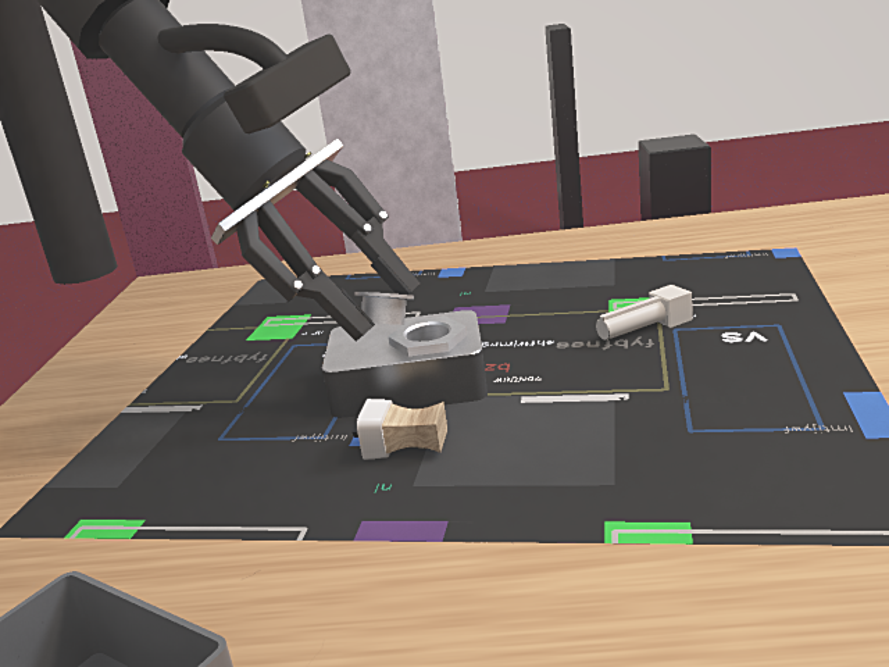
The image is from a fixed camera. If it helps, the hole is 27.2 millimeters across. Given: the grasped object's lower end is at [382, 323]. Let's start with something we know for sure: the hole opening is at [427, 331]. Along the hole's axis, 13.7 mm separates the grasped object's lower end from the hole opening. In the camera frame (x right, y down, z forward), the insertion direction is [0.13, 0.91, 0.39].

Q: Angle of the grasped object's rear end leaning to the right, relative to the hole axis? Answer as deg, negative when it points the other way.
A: 13

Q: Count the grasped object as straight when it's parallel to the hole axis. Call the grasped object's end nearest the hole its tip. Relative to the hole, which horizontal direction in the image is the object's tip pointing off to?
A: Left

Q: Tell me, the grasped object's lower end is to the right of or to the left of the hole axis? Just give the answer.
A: Left

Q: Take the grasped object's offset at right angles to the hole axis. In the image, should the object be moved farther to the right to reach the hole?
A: Yes

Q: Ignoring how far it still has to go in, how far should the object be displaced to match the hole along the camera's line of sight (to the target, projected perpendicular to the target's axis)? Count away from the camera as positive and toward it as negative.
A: +10 mm

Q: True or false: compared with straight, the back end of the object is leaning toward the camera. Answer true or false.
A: false

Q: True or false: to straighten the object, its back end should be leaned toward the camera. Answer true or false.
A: true
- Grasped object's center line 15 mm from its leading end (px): [384, 298]
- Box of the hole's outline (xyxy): [405, 322, 448, 340]
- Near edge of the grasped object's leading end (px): [384, 323]
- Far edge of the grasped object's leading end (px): [381, 323]
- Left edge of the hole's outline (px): [405, 334]
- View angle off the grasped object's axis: 89°
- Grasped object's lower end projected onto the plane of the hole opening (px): [386, 344]
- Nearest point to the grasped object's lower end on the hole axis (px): [424, 311]
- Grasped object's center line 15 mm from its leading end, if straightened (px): [378, 300]
